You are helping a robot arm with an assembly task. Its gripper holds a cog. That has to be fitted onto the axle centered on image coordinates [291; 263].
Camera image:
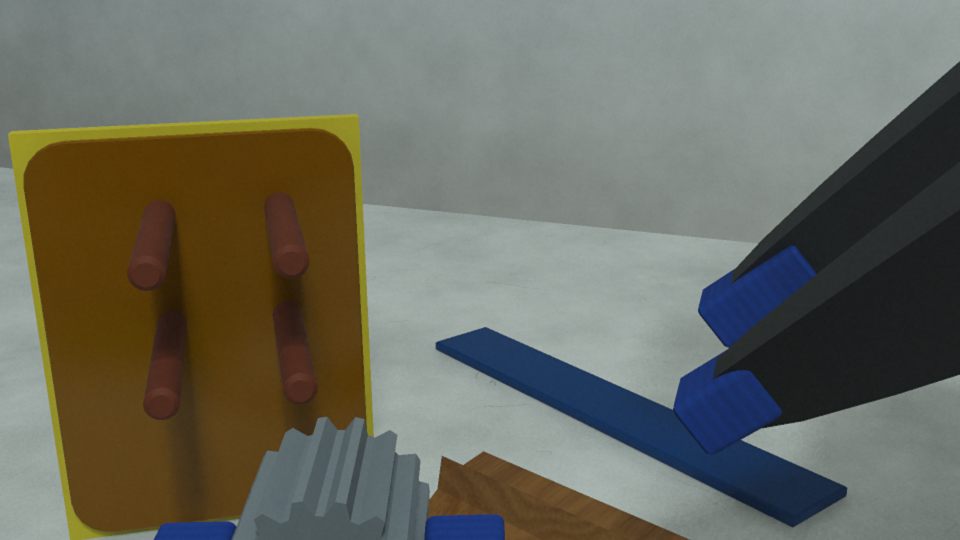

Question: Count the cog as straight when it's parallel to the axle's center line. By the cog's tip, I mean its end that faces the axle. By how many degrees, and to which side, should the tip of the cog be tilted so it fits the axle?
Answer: 13° to the left
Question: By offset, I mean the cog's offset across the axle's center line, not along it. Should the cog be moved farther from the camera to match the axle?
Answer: No
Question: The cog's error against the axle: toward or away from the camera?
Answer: Away
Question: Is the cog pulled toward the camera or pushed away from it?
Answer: pushed
